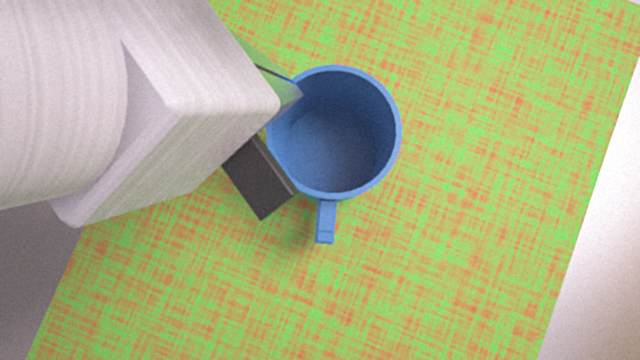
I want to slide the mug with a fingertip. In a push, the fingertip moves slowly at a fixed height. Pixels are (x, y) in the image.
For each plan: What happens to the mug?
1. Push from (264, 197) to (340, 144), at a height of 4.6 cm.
It slides along with almost no turn.
